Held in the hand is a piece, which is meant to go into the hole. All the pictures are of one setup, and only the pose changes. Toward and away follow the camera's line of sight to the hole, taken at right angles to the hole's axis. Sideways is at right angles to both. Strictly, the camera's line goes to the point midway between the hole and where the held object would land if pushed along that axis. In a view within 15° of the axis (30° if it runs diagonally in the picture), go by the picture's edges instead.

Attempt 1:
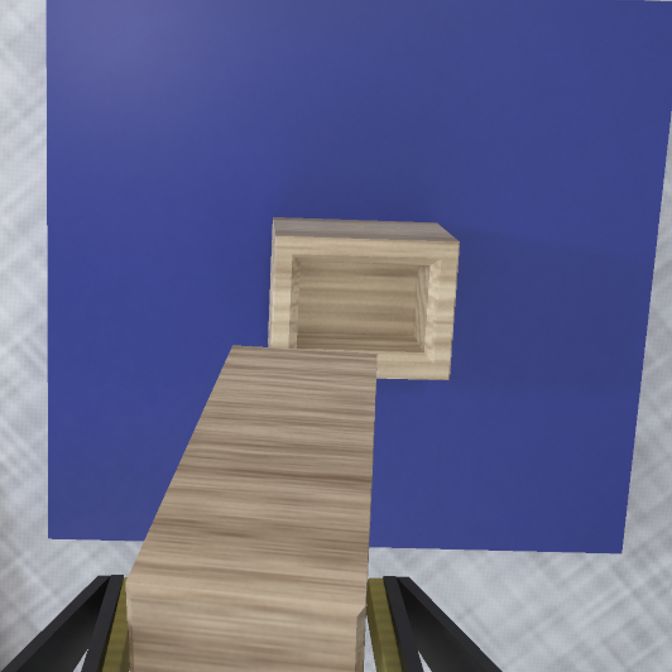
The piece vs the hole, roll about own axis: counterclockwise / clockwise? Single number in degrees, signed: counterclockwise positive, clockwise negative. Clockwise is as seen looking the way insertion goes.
2
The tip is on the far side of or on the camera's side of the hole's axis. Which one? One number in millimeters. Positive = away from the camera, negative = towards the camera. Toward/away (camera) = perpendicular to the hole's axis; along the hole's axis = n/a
3.0
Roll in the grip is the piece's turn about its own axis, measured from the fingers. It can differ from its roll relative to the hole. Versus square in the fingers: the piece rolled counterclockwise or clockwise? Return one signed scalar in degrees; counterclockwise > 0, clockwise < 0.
0
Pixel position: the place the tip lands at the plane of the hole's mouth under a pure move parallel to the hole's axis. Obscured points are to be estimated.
(296, 342)
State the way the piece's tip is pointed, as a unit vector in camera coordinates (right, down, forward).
[0.14, -0.25, 0.96]

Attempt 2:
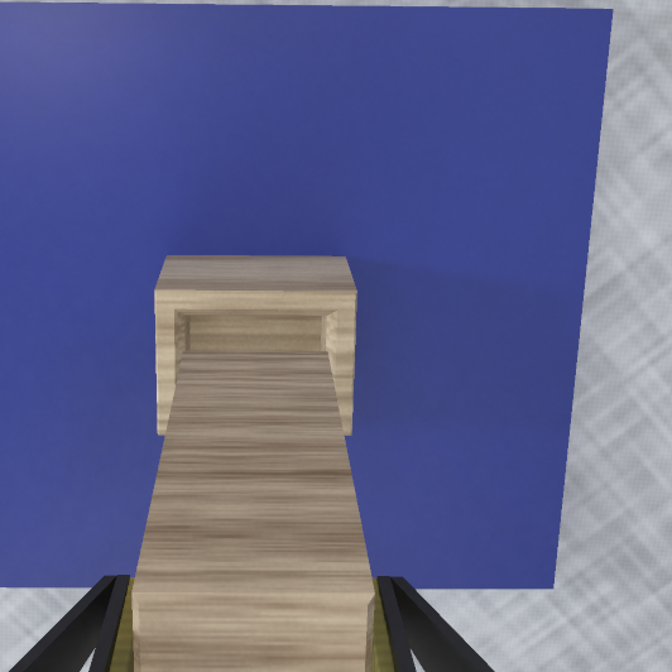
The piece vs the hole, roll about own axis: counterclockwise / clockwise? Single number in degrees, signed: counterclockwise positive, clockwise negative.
0
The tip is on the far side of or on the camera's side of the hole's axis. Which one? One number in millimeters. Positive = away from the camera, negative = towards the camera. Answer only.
0.0
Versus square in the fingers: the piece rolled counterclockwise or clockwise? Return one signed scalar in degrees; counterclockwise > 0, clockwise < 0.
0
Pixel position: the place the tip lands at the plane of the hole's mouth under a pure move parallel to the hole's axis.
(255, 365)
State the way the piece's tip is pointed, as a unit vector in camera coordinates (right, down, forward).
[-0.01, -0.24, 0.97]

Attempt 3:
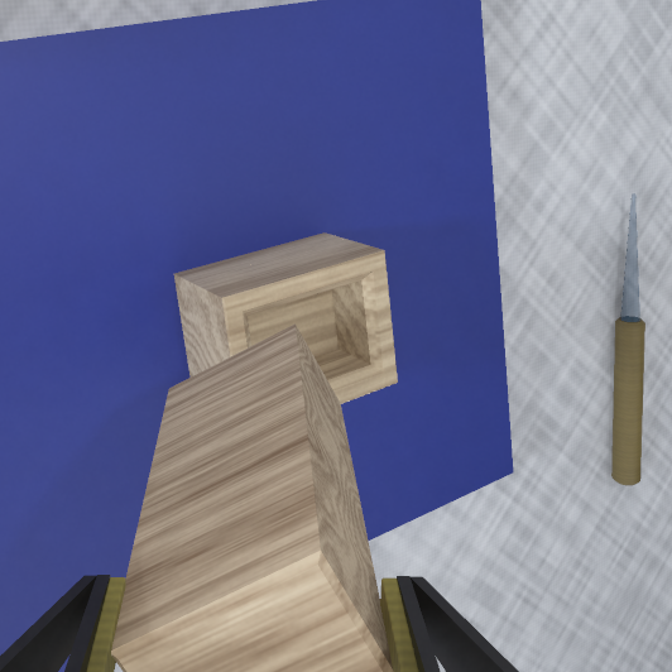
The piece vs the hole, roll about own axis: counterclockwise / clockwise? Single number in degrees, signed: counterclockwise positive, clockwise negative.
21
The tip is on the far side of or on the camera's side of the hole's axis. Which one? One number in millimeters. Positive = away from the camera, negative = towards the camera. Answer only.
-17.7
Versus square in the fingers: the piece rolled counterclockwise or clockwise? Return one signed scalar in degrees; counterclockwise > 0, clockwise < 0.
29
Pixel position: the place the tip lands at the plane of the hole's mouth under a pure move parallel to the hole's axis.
(222, 371)
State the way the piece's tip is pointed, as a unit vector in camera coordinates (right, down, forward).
[-0.01, -0.24, 0.97]

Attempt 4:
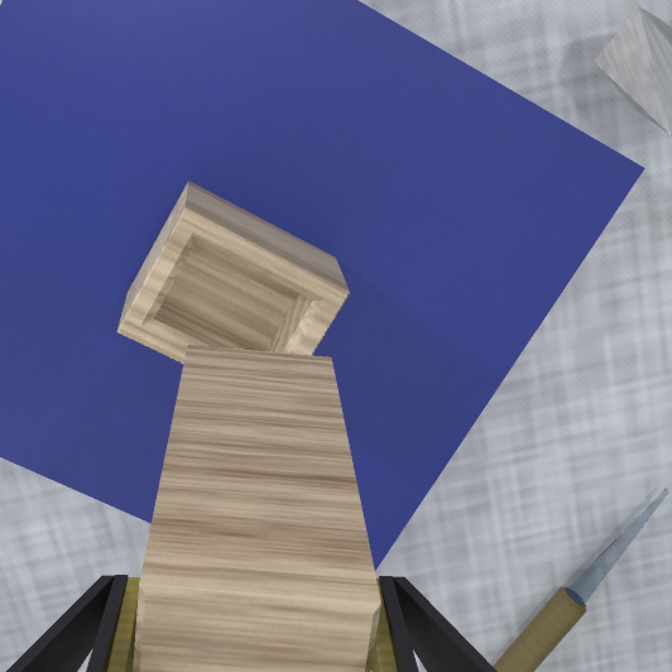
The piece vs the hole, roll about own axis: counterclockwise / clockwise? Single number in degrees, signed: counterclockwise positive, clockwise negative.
23
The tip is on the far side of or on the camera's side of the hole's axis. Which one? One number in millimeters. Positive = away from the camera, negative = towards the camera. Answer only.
5.8
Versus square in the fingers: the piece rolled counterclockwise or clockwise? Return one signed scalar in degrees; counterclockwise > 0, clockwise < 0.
-5
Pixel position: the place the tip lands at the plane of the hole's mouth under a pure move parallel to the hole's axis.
(249, 335)
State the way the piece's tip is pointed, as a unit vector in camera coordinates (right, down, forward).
[-0.01, -0.24, 0.97]

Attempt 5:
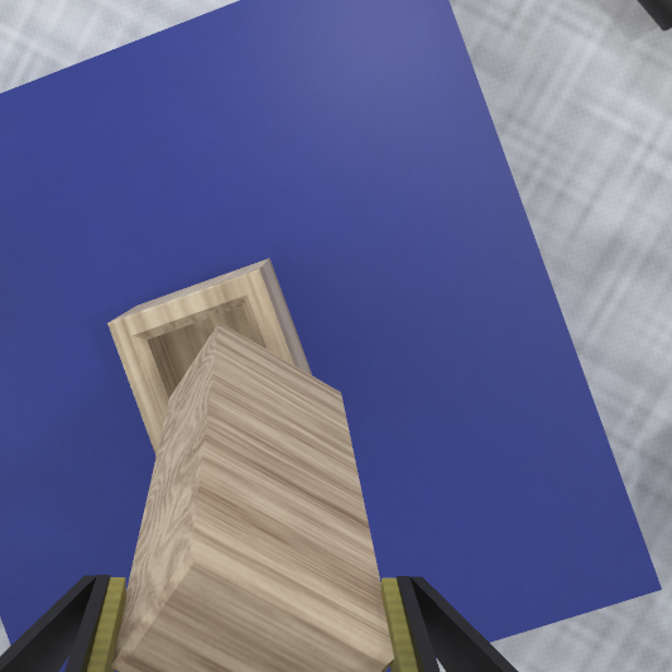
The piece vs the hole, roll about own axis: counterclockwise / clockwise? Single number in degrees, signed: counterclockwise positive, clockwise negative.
37
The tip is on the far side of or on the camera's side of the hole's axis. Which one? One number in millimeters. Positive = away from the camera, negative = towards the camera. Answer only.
-4.5
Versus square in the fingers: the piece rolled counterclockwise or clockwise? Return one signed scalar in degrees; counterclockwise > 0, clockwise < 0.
-31
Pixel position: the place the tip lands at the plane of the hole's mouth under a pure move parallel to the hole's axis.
(256, 389)
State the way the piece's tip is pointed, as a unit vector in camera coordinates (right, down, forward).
[-0.01, -0.24, 0.97]
